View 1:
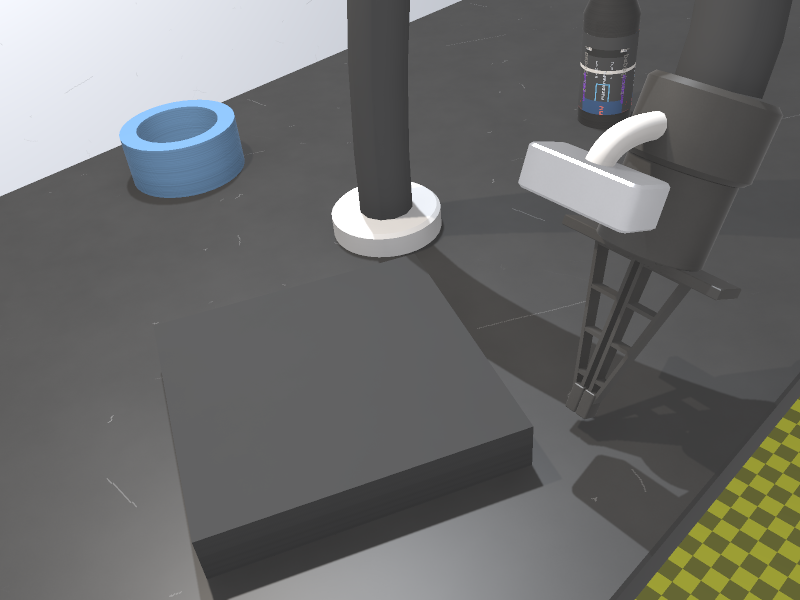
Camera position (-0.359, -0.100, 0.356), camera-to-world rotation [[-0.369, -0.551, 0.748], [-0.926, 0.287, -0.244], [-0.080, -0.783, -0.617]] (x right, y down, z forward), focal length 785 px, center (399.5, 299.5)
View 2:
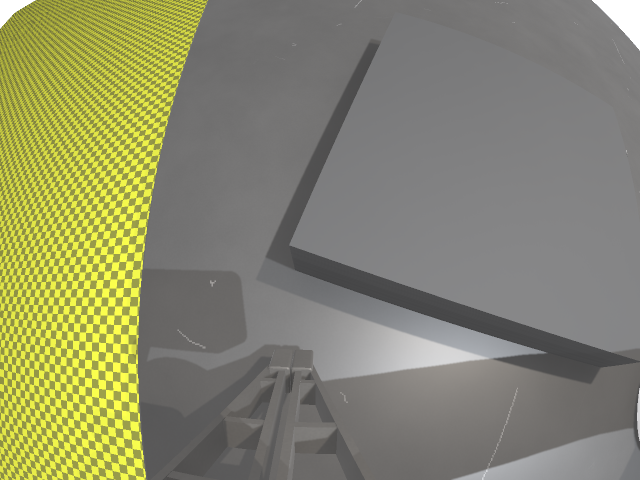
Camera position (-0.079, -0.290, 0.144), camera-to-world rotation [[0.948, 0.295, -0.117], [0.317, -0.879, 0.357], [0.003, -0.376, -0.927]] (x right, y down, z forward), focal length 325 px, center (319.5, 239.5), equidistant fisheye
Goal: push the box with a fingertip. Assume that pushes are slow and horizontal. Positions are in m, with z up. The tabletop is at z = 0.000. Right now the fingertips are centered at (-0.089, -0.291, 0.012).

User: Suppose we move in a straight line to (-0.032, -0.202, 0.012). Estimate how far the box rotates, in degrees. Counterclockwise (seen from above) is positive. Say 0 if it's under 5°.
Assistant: 0

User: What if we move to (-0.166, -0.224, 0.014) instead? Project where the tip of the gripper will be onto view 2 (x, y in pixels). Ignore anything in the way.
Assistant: (197, 171)

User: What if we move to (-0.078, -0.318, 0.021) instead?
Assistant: (298, 437)

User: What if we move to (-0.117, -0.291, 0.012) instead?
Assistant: (229, 337)
